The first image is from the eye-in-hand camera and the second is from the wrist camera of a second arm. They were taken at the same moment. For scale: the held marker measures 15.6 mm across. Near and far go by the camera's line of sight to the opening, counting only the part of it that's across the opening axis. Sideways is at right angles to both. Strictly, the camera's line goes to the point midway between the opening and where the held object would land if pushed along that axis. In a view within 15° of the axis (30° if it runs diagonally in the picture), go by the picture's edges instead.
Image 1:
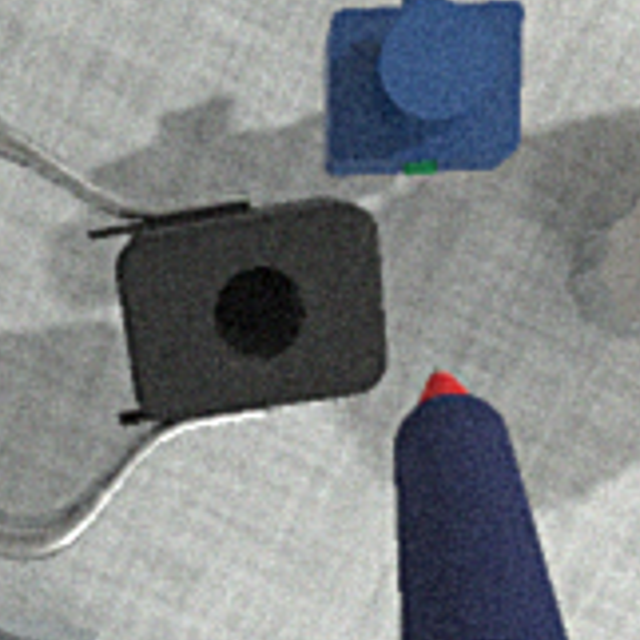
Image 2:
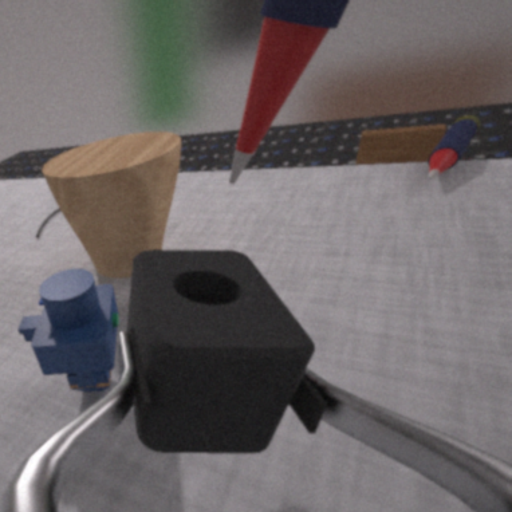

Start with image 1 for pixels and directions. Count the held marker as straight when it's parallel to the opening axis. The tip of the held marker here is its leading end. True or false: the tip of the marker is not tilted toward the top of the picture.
False
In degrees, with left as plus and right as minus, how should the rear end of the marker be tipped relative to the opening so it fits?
-8.1°
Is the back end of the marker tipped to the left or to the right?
left
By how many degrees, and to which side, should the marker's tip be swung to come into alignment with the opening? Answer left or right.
8.1 degrees, left
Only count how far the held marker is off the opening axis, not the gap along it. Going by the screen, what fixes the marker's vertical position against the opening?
Bring it higher
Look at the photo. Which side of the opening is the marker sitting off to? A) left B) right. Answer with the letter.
B
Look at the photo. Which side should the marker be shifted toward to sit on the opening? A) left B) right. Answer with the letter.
A
